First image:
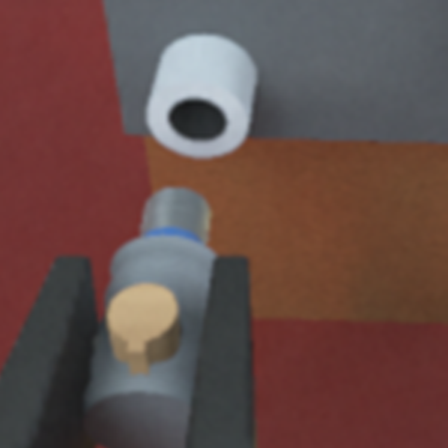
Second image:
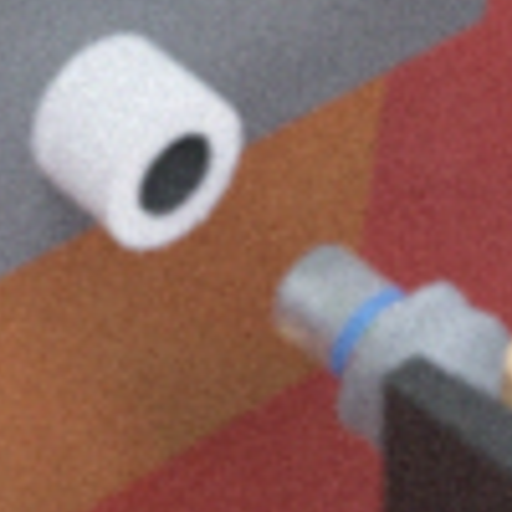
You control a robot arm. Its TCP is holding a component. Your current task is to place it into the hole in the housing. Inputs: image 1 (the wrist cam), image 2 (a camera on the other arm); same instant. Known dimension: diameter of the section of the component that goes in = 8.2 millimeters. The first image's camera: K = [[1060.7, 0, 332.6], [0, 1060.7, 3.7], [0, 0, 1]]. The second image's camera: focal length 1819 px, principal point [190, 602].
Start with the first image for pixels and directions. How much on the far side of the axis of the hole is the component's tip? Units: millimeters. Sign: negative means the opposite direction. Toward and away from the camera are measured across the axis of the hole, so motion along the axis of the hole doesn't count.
0

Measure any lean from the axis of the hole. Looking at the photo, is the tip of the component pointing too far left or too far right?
It's pointing too far left.

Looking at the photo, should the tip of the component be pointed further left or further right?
It should be pointed further right.

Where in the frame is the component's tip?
[178, 209]

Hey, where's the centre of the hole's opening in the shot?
[197, 120]

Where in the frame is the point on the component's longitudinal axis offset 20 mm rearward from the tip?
[157, 343]

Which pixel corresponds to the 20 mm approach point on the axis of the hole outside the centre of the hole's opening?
[174, 228]

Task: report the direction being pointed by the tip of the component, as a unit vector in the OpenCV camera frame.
[0.00, -0.59, 0.80]

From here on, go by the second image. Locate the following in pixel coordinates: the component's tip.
[307, 287]

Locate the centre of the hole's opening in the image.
[175, 175]

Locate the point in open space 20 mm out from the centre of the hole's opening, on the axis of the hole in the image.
[335, 309]

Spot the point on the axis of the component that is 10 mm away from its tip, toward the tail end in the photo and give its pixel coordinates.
[397, 357]

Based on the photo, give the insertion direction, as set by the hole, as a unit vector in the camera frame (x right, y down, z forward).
[-0.64, -0.64, 0.43]

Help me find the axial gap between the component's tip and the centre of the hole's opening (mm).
17

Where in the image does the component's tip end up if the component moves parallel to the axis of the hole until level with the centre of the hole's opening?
[175, 175]

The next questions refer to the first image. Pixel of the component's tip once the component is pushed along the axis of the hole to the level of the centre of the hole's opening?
[197, 120]
